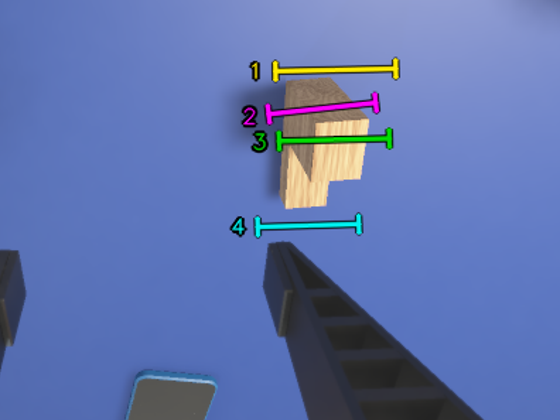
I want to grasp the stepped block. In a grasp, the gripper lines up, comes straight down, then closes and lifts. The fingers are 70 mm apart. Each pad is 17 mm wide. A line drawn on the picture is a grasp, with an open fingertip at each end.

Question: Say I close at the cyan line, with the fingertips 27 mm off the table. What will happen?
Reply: The fingers miss it, and close on air.
